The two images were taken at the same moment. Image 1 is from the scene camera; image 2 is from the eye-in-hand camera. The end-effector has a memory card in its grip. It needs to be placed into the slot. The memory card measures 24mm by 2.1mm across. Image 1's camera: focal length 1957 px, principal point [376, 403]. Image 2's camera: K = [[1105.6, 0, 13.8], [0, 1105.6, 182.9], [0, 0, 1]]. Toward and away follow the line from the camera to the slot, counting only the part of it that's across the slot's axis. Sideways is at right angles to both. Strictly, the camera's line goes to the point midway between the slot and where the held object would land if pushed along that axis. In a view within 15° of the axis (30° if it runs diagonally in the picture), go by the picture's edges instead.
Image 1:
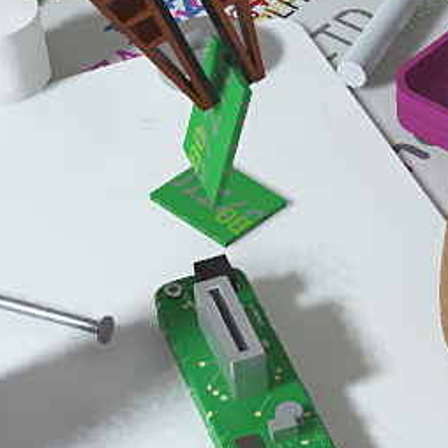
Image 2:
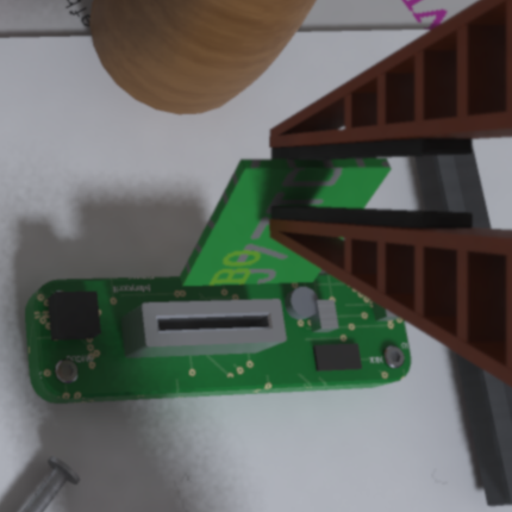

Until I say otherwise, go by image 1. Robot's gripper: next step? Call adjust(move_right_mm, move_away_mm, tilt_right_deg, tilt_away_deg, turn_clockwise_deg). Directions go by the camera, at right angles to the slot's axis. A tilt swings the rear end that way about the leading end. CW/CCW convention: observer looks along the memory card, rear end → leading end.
adjust(2.0, -9.9, -19, -6, 0)
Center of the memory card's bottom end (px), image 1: [201, 176]
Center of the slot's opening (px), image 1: [228, 318]
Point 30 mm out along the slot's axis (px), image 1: [216, 228]
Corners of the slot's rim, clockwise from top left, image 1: [208, 288], [217, 286], [248, 348], [239, 351]
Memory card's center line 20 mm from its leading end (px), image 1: [220, 106]
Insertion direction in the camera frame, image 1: [0.04, 0.69, 0.73]
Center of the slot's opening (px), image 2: [214, 322]
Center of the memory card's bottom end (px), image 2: [246, 279]
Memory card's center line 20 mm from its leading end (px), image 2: [288, 210]
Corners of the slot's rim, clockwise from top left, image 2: [158, 318], [268, 314], [270, 326], [159, 330]
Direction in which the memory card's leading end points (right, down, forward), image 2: [-0.17, 0.61, 0.77]
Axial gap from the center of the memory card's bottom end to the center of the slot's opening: 38.4 mm
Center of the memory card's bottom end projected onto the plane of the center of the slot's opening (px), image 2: [168, 322]
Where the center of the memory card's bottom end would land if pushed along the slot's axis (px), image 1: [216, 292]
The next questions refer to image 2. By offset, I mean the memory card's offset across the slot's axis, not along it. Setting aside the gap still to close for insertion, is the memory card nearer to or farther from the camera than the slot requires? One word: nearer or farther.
nearer
